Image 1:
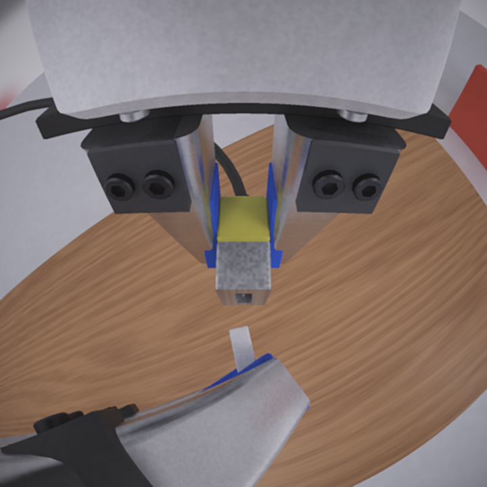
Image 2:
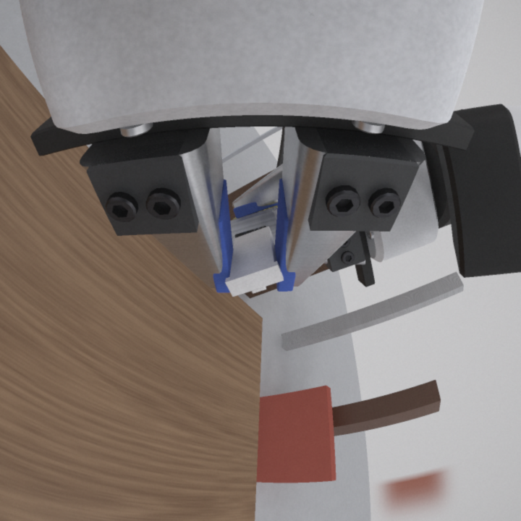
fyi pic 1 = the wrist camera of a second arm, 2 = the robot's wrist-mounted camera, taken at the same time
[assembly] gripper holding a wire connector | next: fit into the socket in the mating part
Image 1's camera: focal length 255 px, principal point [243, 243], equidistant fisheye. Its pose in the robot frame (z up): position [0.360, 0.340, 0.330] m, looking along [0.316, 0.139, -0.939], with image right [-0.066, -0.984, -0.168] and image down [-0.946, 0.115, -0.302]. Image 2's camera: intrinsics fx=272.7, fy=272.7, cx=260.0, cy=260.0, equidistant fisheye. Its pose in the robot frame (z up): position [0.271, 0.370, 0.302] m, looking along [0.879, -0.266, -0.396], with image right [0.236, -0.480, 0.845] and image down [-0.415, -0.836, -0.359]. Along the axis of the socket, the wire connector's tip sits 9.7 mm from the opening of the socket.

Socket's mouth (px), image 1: [243, 298]
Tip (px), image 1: [239, 332]
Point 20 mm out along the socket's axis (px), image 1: [243, 371]
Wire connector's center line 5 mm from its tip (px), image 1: [243, 351]
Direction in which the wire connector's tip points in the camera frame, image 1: [-0.21, -0.83, 0.52]
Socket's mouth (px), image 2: [251, 235]
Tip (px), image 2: [253, 237]
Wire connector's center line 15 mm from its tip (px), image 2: [254, 257]
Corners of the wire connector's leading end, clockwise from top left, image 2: [234, 238], [268, 225], [273, 236], [239, 248]
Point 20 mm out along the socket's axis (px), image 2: [239, 251]
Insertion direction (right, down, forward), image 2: [0.17, -0.33, 0.93]
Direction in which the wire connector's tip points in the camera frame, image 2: [-0.03, -0.48, 0.88]
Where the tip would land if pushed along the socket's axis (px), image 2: [258, 231]
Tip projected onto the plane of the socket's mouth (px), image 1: [239, 296]
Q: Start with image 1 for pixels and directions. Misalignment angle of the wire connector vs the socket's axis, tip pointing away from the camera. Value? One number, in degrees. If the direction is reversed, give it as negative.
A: 8
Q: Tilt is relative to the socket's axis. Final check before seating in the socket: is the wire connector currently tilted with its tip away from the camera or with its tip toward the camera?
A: It is tilted with its tip 8° away from the camera.
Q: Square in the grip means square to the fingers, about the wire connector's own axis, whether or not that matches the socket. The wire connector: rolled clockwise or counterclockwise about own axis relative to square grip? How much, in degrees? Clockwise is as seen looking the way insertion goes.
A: Counterclockwise, 20 degrees
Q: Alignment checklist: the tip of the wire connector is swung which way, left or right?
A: left
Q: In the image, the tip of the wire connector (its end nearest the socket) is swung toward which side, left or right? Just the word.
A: left
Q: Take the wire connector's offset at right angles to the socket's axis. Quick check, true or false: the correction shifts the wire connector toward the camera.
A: False
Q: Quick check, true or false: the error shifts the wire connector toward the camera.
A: True
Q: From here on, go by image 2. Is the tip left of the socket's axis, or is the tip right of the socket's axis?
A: Right
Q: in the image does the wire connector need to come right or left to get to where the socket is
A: left
